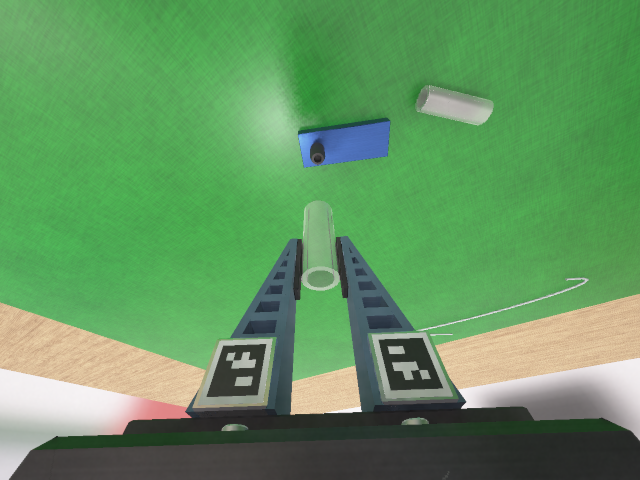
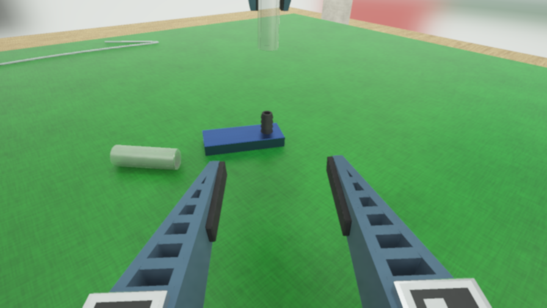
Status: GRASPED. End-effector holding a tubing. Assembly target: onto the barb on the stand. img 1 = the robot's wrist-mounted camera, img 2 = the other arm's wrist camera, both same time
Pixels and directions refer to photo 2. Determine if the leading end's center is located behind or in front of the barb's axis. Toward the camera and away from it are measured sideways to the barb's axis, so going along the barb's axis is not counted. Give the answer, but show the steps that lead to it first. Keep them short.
Photo 2: leading end at (267, 48), barb at (267, 112)
Photo 1: leading end at (318, 212), barb at (317, 159)
Let g be the gap along the axis, d the offset away from photo 2's camera, and s the offset to the right in photo 2
s ≈ -0.5 mm
In photo 2 it looks 55.7 mm out along the axis: 0.89 g + 0.45 d = 55.7
In photo 1 it looks 32.3 mm out along the axis: 0.38 g + 0.91 d - 0.16 s = 32.3
Solving: g = 56.6 mm, d = 11.8 mm
So: Behind
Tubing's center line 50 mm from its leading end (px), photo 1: (320, 273)
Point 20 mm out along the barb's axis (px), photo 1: (318, 170)
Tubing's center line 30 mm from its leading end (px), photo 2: (268, 10)
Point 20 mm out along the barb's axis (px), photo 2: (267, 93)
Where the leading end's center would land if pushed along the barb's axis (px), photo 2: (266, 107)
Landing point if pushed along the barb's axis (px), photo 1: (316, 172)
